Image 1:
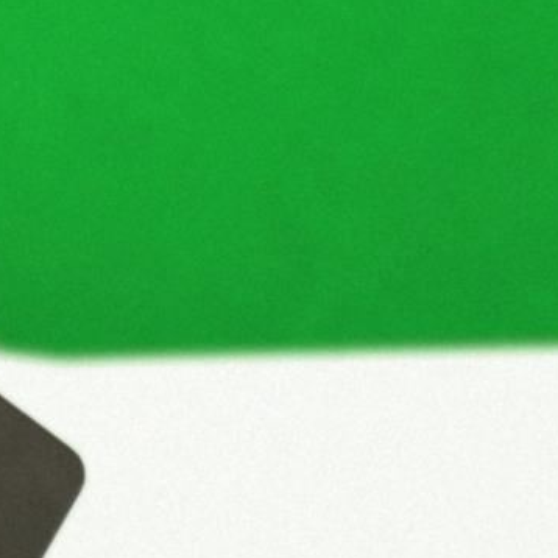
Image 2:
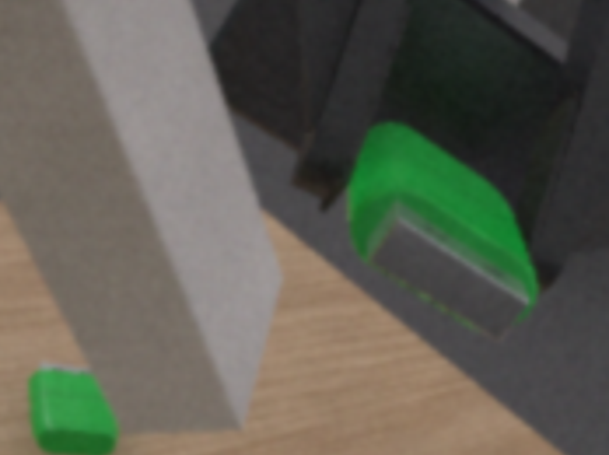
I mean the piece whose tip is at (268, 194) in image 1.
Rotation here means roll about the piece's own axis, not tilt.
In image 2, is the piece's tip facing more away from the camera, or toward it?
Toward
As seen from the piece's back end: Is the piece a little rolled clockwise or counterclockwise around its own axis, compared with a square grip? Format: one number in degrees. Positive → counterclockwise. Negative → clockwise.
10
